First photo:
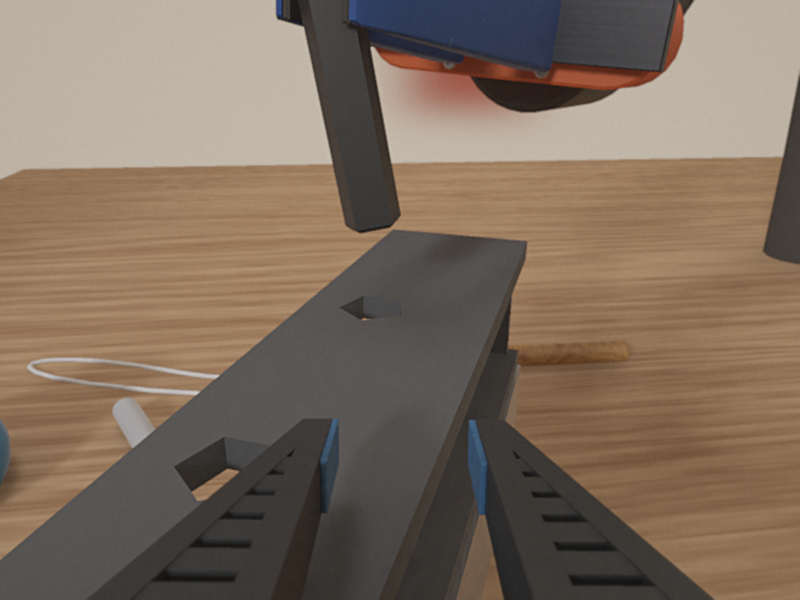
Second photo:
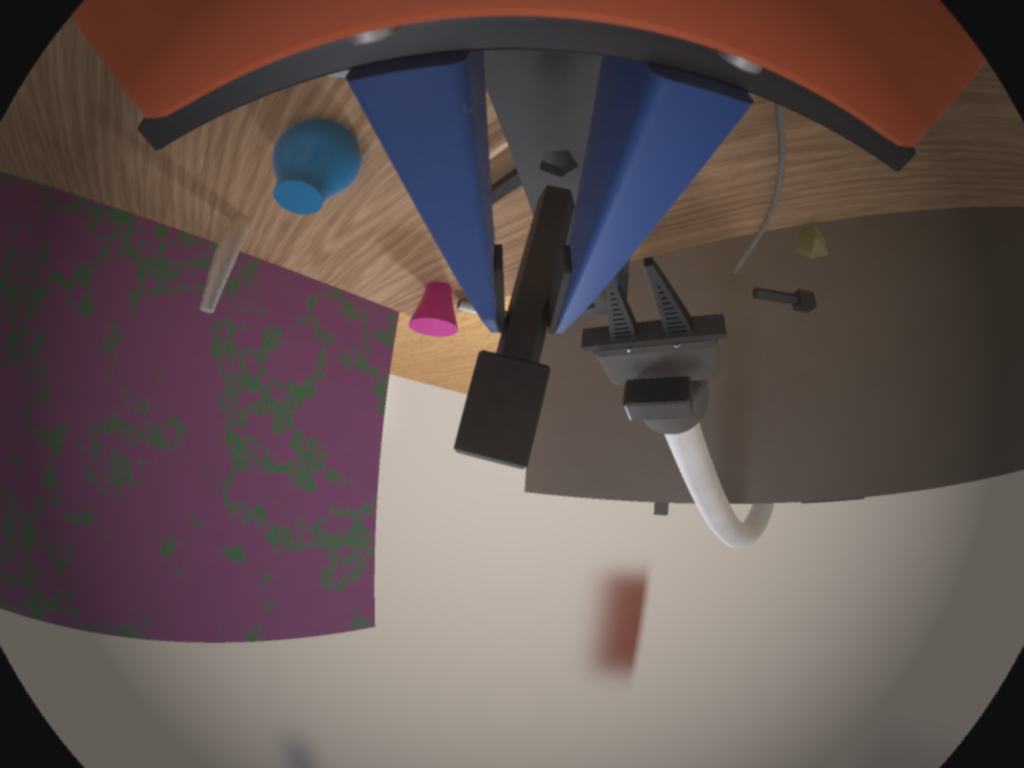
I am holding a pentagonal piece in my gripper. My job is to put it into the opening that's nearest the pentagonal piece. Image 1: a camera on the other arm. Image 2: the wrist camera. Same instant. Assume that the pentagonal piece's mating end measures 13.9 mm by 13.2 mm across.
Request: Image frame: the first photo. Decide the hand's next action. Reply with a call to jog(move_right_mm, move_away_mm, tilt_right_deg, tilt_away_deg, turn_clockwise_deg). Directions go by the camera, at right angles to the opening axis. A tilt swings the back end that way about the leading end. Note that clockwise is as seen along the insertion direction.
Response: jog(-0.5, -1.5, 10, -3, -15)
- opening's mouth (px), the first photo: (373,307)
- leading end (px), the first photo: (374,226)
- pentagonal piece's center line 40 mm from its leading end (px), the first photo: (340,52)
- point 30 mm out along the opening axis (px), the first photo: (372,189)
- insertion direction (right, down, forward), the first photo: [-0.01, 0.93, 0.37]
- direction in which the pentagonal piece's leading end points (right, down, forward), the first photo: [0.18, 0.93, 0.32]
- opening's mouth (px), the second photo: (558,163)
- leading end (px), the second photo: (557,195)
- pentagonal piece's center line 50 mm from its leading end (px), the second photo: (527,315)
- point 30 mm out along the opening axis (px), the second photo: (558,216)
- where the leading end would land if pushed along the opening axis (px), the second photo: (557,160)
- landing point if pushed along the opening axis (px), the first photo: (375,305)
